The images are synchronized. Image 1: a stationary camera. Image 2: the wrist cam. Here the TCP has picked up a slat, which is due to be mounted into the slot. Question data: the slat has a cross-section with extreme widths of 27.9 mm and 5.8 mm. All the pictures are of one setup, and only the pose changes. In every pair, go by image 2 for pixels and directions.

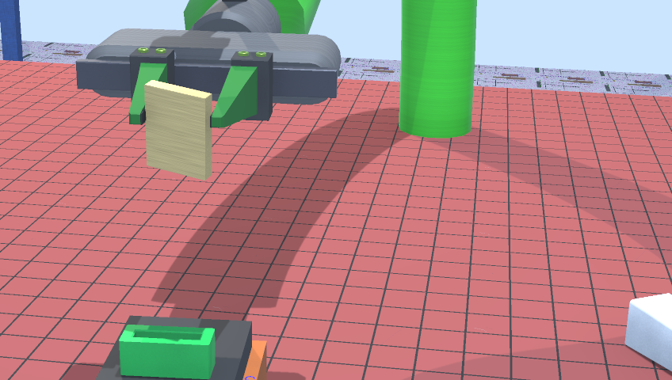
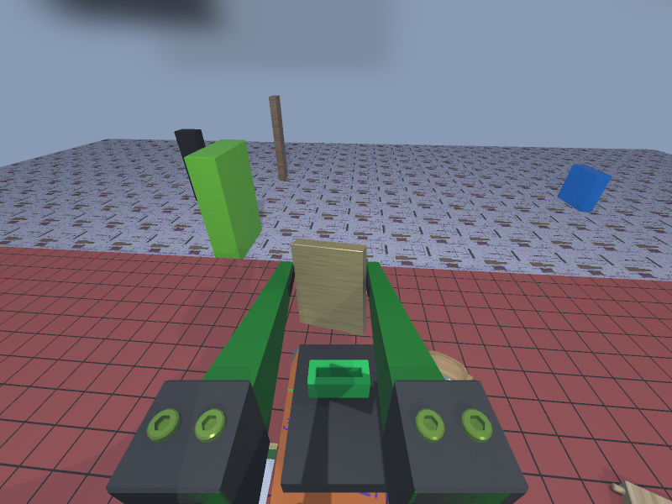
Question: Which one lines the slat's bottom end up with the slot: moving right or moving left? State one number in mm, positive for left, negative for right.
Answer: -3.0
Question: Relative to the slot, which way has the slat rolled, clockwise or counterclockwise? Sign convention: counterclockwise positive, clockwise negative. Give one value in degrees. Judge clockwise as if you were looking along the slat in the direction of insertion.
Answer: -19
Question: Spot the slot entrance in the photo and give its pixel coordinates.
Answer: [338, 371]
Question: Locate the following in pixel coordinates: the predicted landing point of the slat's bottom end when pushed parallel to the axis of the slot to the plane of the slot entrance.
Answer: [333, 404]
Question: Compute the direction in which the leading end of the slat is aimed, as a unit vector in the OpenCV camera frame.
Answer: [0.04, 0.92, 0.40]
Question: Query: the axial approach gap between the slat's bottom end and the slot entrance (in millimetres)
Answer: 66.8

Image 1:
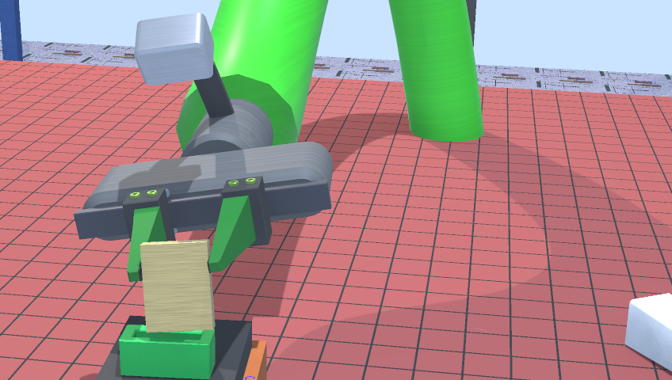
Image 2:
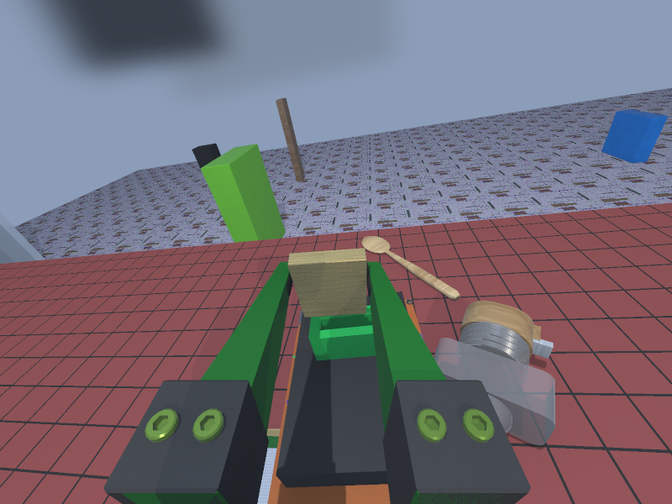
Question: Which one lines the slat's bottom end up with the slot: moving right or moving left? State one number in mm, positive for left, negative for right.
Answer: -5.8
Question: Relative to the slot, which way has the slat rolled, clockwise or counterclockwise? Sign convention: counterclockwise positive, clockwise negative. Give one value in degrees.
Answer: 1
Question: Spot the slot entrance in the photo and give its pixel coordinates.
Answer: [350, 320]
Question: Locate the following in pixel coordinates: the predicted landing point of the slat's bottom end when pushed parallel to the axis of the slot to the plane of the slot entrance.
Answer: [336, 316]
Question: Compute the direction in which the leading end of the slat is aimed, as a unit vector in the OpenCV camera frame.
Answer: [0.08, 0.69, 0.72]
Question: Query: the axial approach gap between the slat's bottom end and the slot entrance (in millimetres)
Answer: 4.3
